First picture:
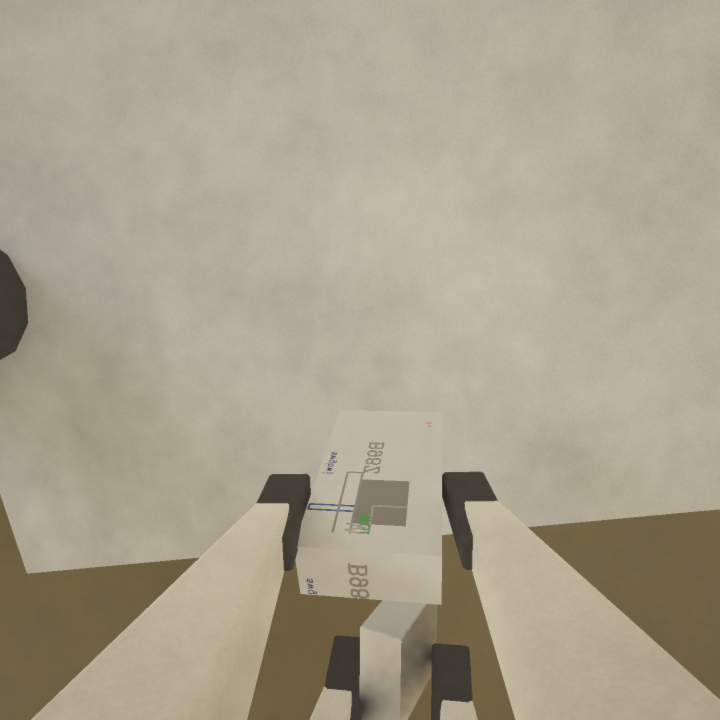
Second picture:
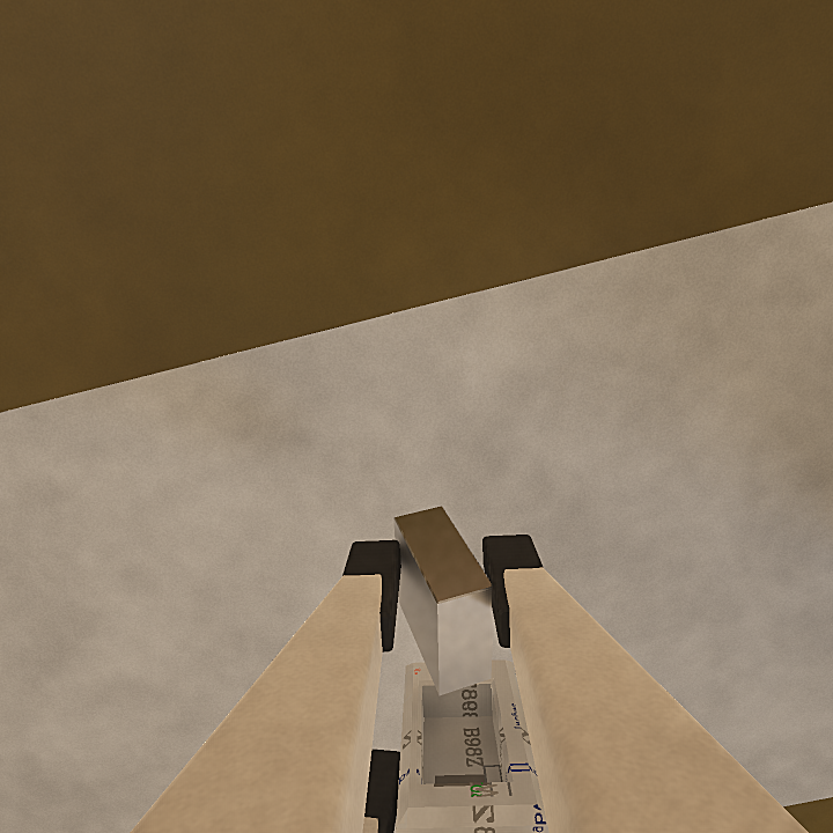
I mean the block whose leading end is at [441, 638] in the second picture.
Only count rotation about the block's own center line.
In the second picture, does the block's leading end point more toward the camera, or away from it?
Away

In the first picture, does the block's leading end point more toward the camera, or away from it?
Toward

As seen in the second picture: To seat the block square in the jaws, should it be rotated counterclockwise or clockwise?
Clockwise

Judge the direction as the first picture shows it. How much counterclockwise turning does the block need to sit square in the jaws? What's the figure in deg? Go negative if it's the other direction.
19

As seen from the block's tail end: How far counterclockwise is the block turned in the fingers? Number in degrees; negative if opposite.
19

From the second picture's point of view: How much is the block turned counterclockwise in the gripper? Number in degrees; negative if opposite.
19
